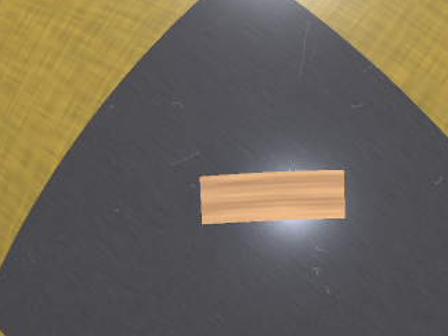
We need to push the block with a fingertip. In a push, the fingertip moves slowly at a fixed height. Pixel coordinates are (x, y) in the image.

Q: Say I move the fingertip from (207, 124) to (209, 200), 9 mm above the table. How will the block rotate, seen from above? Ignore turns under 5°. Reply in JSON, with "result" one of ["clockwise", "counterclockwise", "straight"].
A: {"result": "counterclockwise"}
